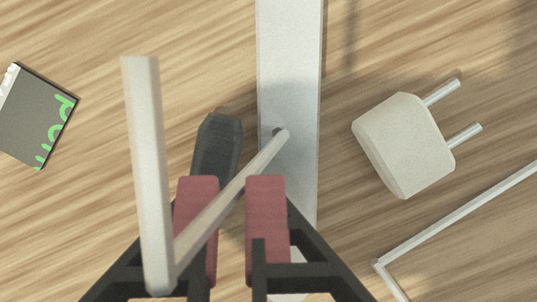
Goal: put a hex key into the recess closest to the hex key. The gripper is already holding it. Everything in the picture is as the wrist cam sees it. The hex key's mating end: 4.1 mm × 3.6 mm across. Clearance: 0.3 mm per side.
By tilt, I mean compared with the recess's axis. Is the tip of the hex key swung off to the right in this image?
Yes.
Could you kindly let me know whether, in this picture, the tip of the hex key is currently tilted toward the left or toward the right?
The tip is tilted toward the right.
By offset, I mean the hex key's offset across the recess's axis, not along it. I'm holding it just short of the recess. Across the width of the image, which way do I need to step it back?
To the left.
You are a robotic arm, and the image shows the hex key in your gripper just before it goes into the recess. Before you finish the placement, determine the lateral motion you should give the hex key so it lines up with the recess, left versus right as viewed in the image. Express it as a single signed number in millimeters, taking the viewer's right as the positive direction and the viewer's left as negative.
-2.3 mm
